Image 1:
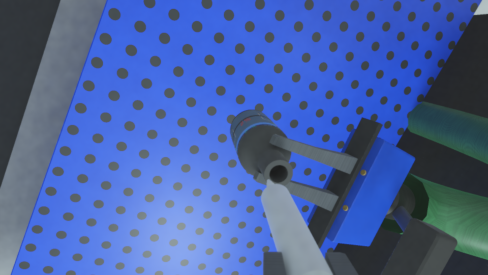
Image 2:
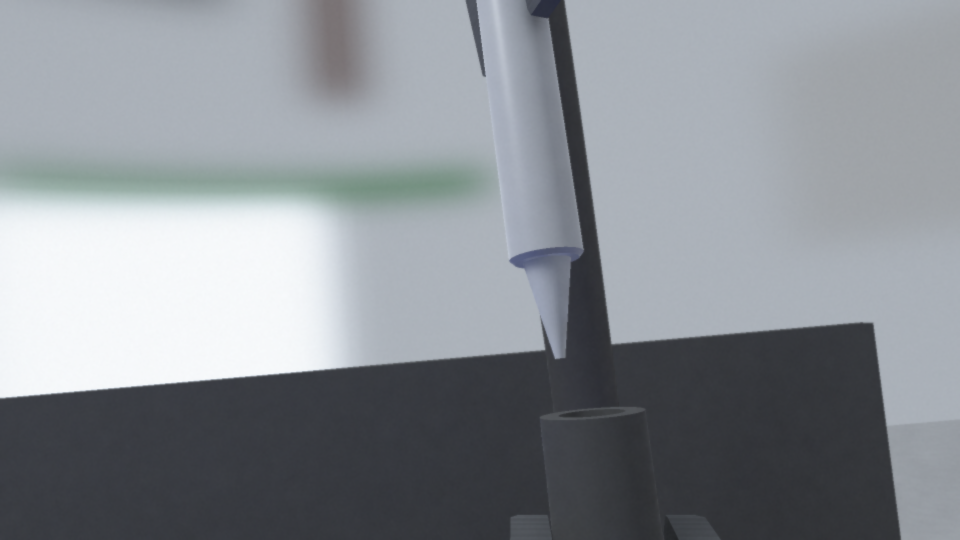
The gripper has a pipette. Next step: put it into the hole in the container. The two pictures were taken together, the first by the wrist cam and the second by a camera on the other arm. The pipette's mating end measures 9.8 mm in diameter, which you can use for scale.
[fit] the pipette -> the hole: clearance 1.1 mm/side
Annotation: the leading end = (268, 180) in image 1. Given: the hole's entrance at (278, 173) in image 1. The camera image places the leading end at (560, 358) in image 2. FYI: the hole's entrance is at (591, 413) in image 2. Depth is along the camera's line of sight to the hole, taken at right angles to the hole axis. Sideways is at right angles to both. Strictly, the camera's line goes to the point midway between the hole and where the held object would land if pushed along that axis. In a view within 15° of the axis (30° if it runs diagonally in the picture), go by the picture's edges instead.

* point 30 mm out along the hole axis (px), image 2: (572, 250)
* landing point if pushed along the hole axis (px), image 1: (264, 174)

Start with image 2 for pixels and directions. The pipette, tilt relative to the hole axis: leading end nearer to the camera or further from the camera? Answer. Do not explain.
nearer

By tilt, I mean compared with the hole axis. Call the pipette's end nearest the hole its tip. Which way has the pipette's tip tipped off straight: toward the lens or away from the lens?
Toward the lens, by 2°.

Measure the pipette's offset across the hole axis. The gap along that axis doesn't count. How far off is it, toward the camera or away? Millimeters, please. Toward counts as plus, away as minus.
-7.6 mm
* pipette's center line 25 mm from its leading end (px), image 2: (543, 236)
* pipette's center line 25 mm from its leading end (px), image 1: (277, 201)
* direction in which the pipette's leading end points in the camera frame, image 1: [-0.10, -0.28, 0.96]
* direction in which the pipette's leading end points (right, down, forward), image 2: [0.11, 0.97, -0.20]

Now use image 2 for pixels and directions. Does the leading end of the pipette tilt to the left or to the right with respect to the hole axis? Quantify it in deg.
1 deg right

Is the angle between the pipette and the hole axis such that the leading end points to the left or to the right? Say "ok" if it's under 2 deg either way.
ok
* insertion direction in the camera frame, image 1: [-0.14, -0.27, 0.95]
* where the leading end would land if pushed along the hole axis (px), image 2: (566, 411)
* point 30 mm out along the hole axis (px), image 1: (292, 196)

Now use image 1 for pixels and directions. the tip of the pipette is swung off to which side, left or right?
right

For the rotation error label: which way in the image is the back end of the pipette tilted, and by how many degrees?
Left, 2°
